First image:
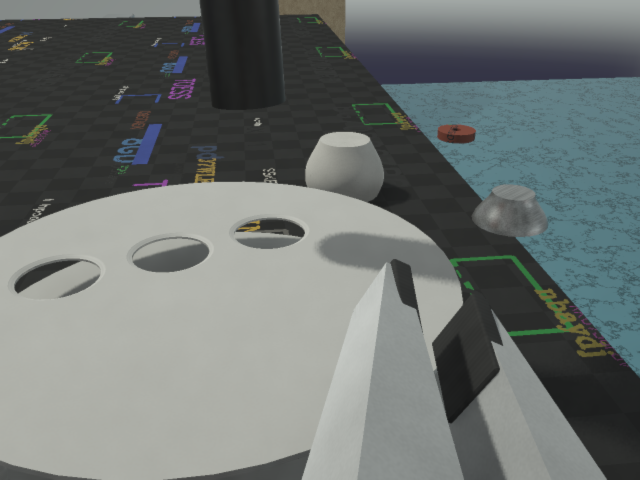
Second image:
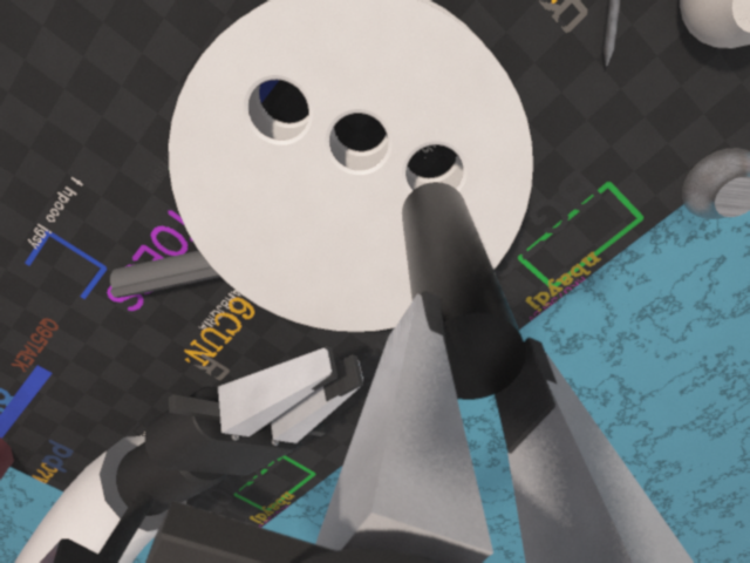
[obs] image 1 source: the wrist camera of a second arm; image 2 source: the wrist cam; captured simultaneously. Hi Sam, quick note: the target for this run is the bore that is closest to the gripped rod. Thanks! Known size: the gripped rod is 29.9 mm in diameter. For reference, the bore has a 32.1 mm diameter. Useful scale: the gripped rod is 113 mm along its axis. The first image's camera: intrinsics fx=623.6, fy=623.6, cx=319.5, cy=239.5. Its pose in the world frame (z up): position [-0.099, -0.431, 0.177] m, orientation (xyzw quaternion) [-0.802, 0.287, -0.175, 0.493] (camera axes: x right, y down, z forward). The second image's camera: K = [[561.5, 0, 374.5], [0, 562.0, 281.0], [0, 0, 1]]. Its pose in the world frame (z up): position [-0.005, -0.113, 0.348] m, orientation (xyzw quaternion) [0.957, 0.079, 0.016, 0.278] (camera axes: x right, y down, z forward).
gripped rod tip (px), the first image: [248, 102]
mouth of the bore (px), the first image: [269, 230]
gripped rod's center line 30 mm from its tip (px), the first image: [241, 24]
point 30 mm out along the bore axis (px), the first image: [266, 167]
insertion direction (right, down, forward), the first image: [0.00, 0.89, 0.45]
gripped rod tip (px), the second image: [434, 213]
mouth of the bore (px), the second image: [434, 173]
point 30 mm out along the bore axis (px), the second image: [439, 195]
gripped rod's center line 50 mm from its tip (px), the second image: [446, 260]
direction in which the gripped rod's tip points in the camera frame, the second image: [0.00, -0.47, 0.88]
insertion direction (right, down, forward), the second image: [0.01, -0.53, 0.84]
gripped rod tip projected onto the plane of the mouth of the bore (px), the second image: [425, 167]
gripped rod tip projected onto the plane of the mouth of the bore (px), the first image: [255, 231]
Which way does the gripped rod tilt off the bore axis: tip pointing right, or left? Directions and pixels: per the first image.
right
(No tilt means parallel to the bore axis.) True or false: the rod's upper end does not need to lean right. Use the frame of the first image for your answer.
false
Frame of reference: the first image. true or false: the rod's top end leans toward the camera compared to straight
false
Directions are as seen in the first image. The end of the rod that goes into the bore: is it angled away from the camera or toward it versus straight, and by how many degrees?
Toward the camera, 4°
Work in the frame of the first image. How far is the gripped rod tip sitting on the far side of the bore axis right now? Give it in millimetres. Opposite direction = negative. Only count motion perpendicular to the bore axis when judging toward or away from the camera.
-0.8
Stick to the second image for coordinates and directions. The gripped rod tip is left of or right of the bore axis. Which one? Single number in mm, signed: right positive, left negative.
-4.0
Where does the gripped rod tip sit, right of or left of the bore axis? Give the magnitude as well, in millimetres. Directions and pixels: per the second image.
left, 4.0 mm
